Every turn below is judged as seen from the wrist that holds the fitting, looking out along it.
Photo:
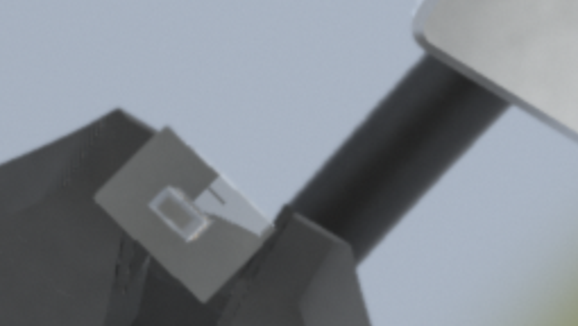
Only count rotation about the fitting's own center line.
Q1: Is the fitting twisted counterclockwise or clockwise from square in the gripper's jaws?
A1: Counterclockwise

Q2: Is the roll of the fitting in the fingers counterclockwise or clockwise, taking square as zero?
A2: Counterclockwise
